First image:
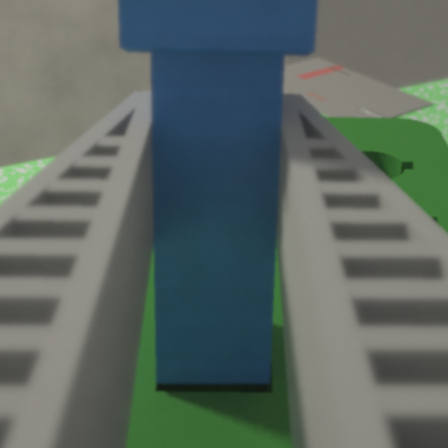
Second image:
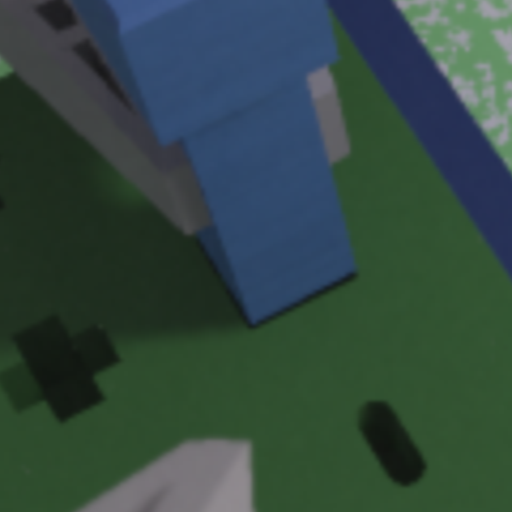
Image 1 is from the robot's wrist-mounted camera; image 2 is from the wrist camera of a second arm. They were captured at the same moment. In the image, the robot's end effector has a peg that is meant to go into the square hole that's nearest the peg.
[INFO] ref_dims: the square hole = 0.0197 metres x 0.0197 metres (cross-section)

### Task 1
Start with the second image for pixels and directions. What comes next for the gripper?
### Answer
It's lined up and straight, so guide it straight in.
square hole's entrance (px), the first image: (215, 354)
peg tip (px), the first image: (214, 352)
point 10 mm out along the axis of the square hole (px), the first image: (216, 307)
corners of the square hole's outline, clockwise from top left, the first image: (165, 319), (269, 320), (272, 392), (155, 391)
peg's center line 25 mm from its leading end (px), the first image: (215, 230)
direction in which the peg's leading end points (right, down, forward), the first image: [-0.04, 0.93, 0.38]
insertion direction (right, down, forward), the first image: [-0.03, 0.92, 0.39]
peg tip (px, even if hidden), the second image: (278, 257)
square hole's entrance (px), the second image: (276, 258)
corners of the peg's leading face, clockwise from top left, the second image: (209, 242), (298, 197), (347, 271), (256, 318)
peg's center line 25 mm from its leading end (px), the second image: (251, 174)
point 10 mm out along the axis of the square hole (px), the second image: (266, 226)
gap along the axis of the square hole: 0 mm
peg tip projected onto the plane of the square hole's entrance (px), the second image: (278, 258)
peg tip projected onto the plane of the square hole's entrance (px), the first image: (214, 354)
